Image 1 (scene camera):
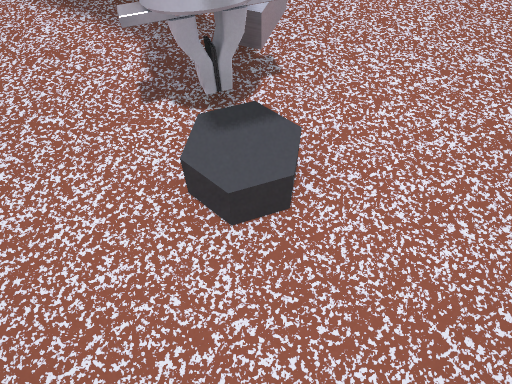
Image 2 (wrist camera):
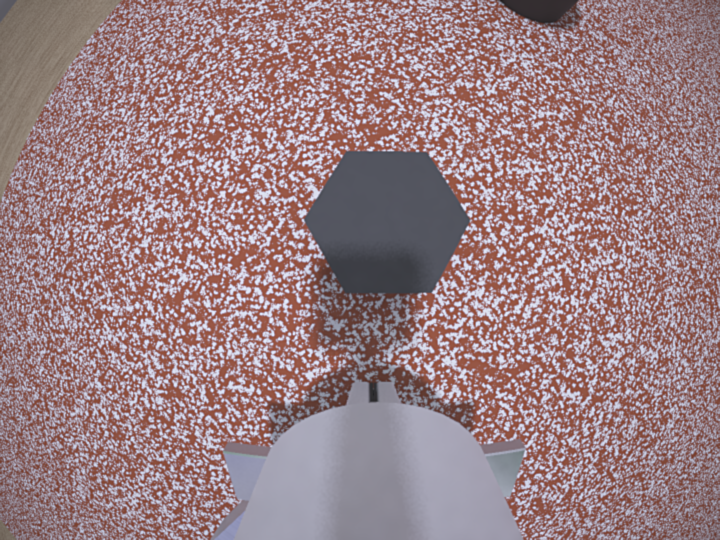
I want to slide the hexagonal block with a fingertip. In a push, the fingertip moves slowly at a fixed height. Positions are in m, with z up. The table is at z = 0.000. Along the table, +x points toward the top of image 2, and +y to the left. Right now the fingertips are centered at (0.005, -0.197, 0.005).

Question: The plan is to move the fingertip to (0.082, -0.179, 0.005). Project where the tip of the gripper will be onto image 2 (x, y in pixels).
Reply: (331, 225)

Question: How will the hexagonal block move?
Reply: It slides, and turns clockwise by about 45° (seen from above).
